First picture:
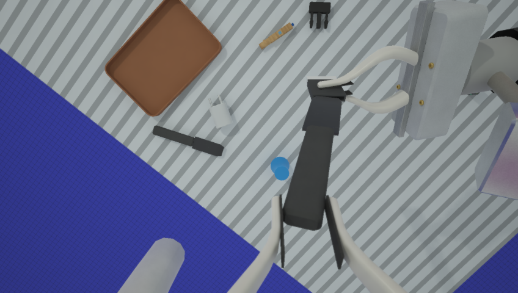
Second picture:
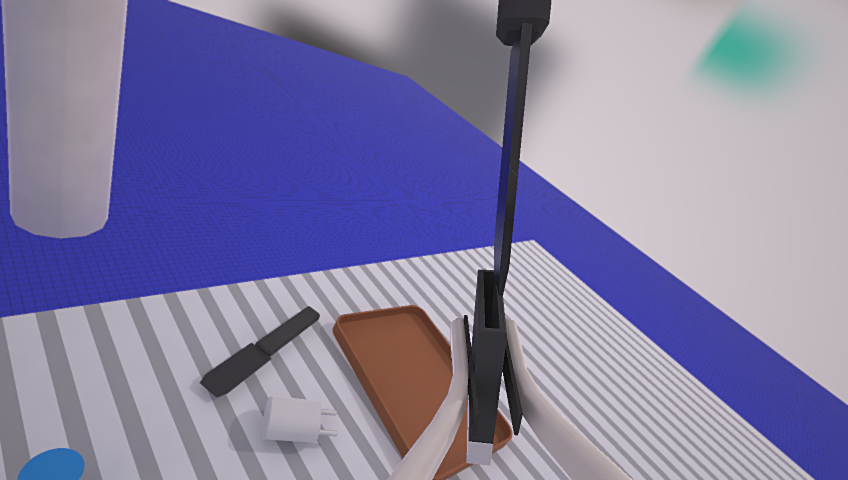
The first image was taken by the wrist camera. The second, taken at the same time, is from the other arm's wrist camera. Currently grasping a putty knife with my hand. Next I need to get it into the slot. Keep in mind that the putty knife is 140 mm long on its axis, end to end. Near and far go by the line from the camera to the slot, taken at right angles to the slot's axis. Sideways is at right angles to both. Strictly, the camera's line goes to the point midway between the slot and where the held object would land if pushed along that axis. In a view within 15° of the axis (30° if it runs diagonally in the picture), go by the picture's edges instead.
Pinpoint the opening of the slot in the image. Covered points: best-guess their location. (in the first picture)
(328, 98)
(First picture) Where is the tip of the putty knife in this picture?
(327, 97)
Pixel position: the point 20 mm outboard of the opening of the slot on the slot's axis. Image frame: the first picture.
(333, 108)
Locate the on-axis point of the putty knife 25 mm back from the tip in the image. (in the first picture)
(324, 110)
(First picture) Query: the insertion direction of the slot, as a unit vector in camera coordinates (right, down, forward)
[0.03, -0.57, 0.82]
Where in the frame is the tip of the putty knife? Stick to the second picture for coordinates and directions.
(498, 283)
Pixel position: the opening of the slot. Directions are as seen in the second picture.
(490, 297)
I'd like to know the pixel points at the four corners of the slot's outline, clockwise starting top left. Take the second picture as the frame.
(483, 271), (495, 272), (499, 328), (485, 327)
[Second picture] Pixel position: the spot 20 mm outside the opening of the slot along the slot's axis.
(497, 227)
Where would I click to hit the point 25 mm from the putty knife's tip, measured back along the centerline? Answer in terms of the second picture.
(506, 187)
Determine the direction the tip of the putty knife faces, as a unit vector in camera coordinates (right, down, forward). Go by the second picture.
[-0.05, 0.98, 0.20]
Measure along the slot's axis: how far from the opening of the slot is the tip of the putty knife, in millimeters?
3 mm
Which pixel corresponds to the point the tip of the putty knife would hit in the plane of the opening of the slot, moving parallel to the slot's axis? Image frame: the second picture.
(497, 293)
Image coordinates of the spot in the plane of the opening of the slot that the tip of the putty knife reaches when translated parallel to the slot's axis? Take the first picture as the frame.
(326, 96)
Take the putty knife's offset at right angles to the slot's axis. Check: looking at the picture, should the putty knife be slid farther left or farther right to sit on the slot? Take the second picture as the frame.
Farther left
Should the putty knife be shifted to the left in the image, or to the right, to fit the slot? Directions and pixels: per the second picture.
It should be shifted to the left.
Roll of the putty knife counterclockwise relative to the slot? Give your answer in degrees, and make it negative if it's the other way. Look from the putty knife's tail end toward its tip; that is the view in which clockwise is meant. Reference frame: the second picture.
0
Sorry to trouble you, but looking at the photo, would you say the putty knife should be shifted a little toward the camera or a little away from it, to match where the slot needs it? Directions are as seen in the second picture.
toward
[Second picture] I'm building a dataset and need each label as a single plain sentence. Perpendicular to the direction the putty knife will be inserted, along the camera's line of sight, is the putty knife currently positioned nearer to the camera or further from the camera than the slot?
It is positioned further from the camera.
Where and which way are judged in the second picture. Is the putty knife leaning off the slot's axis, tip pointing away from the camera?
No
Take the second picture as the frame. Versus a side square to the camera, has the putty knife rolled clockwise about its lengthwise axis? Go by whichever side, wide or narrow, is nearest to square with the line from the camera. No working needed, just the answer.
No
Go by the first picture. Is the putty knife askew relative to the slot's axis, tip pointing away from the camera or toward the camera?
Away
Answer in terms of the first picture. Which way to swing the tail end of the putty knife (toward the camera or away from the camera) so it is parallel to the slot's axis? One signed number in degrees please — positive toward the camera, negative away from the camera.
-8
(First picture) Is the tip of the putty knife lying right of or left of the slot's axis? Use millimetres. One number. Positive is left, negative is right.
1
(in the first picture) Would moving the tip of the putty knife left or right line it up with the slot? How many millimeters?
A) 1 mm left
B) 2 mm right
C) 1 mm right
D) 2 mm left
C
